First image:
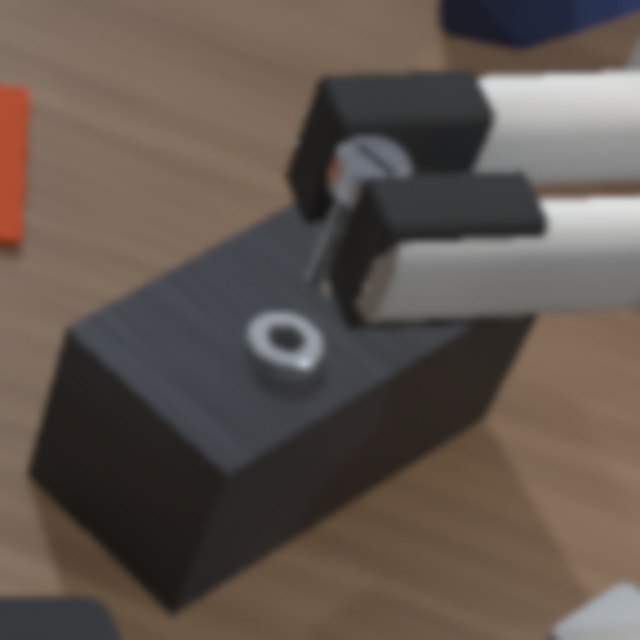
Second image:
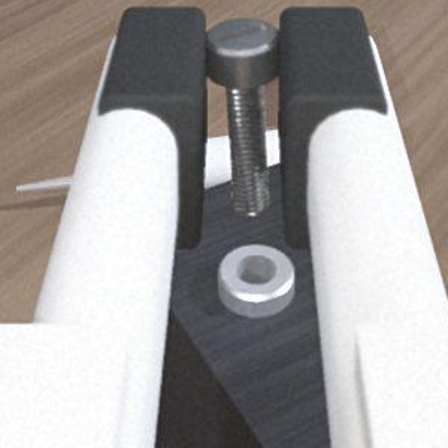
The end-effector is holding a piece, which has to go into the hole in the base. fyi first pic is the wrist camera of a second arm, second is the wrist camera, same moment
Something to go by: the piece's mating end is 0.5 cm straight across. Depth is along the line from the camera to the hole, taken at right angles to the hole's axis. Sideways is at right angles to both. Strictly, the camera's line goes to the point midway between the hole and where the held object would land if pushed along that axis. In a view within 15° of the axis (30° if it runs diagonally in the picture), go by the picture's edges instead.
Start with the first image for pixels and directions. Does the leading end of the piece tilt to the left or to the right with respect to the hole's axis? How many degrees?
1° left
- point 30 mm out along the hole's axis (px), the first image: (343, 191)
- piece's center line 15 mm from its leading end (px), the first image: (351, 212)
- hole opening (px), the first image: (286, 337)

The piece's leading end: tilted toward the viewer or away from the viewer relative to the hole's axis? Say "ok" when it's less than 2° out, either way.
away

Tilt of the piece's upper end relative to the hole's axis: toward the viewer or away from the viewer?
toward
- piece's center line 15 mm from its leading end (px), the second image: (245, 107)
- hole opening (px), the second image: (256, 269)
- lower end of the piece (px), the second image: (251, 204)
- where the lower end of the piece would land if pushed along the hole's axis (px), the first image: (298, 341)
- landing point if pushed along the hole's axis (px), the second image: (250, 277)
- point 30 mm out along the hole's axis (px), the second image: (257, 81)
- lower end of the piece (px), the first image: (320, 284)

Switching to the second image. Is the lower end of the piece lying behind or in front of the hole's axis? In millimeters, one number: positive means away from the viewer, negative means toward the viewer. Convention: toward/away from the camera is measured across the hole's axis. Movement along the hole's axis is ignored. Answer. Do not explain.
-1.6

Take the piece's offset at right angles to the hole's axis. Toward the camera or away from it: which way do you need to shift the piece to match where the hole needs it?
Away

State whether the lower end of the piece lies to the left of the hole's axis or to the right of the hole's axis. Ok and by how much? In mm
0.7 mm left

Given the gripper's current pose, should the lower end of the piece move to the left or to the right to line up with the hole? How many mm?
0.7 mm right
